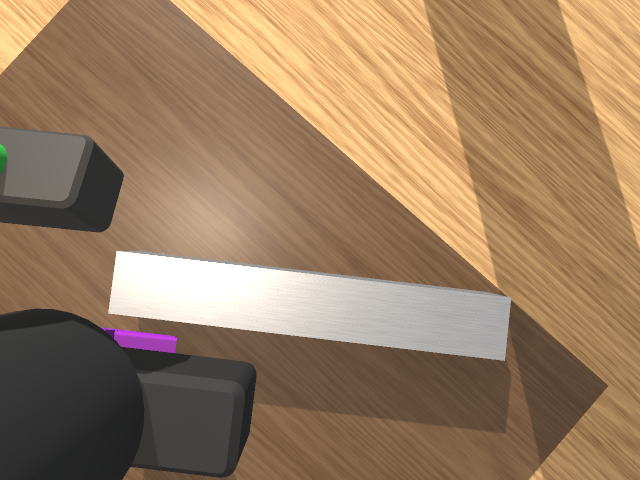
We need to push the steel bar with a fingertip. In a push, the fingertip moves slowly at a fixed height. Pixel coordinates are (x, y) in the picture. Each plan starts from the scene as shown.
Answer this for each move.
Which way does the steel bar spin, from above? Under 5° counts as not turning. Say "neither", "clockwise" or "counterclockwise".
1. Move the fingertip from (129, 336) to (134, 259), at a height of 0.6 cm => clockwise
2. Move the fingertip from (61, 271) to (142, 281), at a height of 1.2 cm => neither
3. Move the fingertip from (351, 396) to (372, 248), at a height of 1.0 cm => counterclockwise
